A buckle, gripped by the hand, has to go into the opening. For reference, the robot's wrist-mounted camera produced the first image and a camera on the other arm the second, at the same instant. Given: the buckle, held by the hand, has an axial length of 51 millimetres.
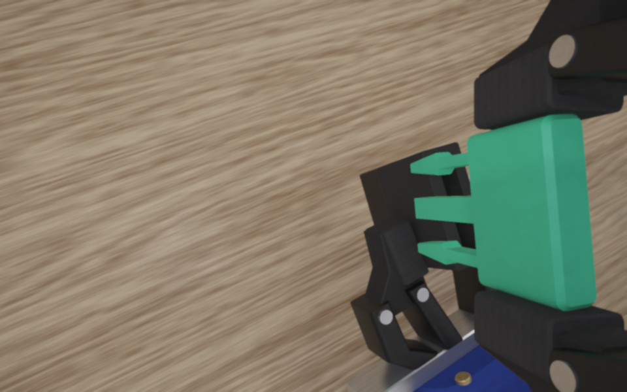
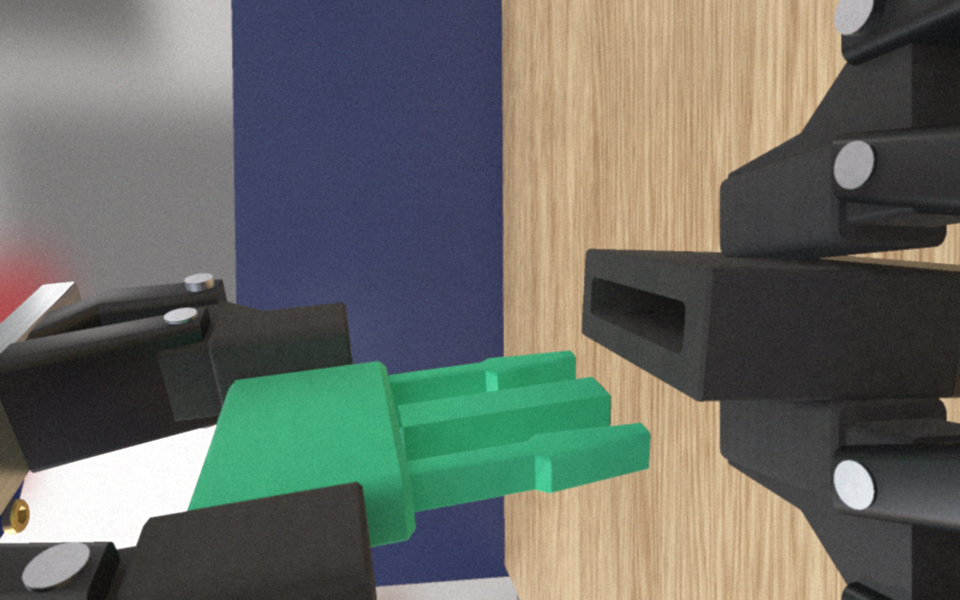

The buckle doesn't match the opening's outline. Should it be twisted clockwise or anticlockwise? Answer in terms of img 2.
anticlockwise

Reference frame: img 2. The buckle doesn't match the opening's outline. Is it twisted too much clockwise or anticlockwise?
clockwise

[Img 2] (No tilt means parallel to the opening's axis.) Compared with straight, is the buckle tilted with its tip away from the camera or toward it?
It's tilted with its tip away from the camera.

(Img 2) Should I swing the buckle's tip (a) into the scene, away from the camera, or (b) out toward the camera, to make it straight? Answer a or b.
b

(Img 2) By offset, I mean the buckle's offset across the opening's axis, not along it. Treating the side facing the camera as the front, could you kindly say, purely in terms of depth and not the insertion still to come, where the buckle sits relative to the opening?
Behind it

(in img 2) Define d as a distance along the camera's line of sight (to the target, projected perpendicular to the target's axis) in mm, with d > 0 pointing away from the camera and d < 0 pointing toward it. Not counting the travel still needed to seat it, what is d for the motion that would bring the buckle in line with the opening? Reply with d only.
-6.0

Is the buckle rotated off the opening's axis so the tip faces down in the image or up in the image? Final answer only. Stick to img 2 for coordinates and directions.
Up

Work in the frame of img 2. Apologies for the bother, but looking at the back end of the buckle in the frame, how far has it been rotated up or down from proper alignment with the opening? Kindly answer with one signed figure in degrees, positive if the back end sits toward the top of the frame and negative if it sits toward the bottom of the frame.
-8°

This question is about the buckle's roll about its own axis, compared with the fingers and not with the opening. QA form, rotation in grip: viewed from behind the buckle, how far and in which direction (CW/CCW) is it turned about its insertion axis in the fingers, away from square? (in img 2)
6° CCW

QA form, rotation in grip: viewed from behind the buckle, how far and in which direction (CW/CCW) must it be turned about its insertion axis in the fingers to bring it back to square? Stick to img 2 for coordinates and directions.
6° CW
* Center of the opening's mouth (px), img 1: (458, 205)
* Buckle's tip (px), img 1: (422, 207)
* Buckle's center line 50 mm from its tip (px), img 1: (567, 212)
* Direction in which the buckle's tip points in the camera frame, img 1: [-0.22, 0.00, 0.98]
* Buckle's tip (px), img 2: (603, 401)
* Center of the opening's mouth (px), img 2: (629, 309)
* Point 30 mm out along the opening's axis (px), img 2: (399, 306)
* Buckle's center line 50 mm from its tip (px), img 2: (225, 461)
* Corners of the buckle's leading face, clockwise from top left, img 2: (569, 349), (651, 432), (649, 470), (569, 379)
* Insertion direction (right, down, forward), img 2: [0.99, 0.01, 0.15]
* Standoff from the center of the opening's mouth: 1.5 mm
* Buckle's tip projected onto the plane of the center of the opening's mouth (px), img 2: (614, 401)
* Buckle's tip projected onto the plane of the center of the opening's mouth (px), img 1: (419, 207)
